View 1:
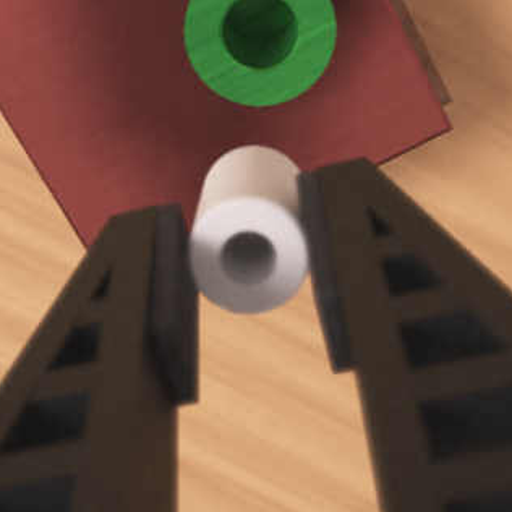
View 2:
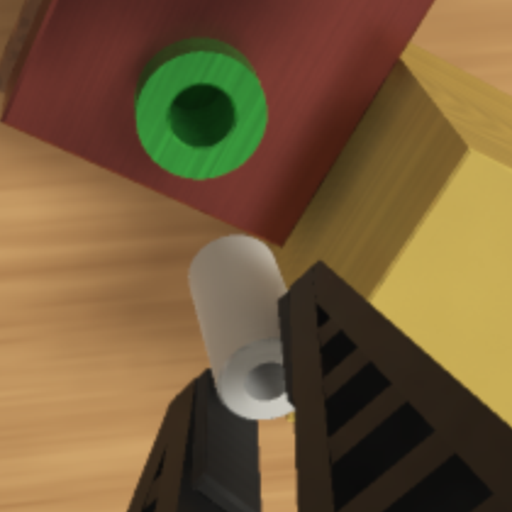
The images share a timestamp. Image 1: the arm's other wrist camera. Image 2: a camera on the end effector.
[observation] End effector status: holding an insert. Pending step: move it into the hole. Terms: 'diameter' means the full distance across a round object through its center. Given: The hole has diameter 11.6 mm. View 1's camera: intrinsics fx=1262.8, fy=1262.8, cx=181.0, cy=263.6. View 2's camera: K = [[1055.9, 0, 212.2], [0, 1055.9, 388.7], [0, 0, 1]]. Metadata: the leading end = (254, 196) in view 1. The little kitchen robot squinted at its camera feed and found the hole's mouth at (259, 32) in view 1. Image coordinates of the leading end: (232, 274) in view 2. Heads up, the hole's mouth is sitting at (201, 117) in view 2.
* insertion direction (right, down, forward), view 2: [-0.10, -0.57, 0.82]

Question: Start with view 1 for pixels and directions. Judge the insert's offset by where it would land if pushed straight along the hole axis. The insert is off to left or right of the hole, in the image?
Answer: Left

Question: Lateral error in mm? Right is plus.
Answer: -1 mm

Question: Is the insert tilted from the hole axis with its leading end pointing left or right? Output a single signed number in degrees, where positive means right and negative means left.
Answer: 1
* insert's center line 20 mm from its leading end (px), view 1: (248, 251)

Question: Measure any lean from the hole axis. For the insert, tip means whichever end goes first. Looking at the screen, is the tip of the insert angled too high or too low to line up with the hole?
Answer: Too low

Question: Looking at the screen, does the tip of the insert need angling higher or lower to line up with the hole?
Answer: Higher
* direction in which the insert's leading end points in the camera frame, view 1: [0.08, -0.30, 0.95]
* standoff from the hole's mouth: 65 mm
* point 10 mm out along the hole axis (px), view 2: (207, 139)

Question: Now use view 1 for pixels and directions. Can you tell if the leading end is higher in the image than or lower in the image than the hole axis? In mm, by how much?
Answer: lower, 5 mm

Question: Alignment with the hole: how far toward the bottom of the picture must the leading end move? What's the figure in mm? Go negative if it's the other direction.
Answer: -5
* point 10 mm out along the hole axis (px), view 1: (260, 45)
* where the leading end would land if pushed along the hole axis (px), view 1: (255, 61)
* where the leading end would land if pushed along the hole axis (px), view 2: (190, 94)

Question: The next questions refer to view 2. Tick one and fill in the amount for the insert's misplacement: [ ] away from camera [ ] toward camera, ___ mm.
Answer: Toward camera, 5 mm

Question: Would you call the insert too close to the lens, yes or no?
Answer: Yes
